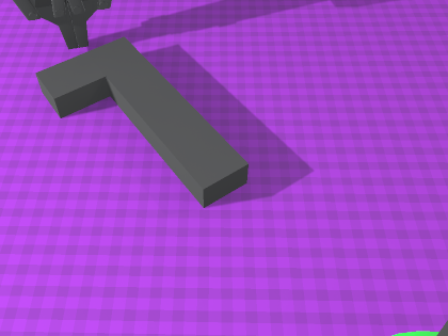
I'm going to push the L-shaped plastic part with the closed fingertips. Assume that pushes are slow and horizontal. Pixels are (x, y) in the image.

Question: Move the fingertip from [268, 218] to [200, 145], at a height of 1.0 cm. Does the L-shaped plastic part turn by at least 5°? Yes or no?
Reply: No
